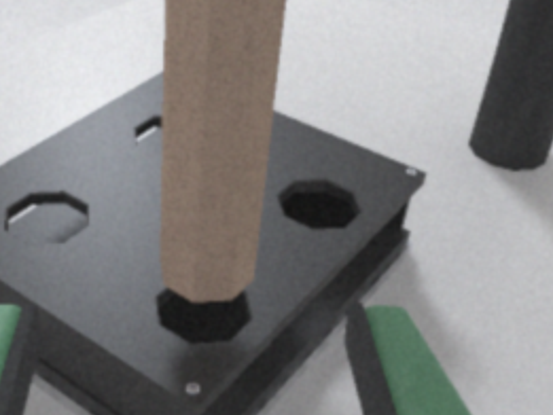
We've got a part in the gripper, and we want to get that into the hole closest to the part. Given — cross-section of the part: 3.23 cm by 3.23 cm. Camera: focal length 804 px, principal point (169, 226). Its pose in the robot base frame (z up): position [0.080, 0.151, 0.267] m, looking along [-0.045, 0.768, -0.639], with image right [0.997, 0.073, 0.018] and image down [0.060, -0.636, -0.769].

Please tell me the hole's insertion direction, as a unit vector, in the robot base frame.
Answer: [0.00, 0.00, -1.00]
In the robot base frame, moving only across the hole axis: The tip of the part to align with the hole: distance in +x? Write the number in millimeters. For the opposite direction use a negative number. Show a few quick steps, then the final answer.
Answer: Move right ≈ 0.0 mm, along [1.00, 0.00, 0.00]
Move away from the camera ≈ 0.0 mm, along [0.00, 1.00, 0.00]
x: 0.0 × 1.0 + 0.0 × 0.0 = 0.0 mm
Answer: 0.0
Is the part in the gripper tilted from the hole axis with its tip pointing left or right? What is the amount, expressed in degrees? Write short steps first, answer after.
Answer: Tip at (206, 269)
50 mm back along its center line: (213, 155)
If it were straight, that would be at (213, 155)
The difference has a component of 0.3 px right
At about 3.11 px/mm, that's 0.3 / 3.11 = 0.1 mm
Its top leans asin(0.1 / 50) = 0° that way
Answer: 0°
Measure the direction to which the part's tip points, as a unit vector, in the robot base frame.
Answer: [0.00, 0.00, -1.00]
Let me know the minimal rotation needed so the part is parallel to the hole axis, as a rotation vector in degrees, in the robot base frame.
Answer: [0, 0, 0]
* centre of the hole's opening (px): (203, 307)
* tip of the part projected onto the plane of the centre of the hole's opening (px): (203, 307)
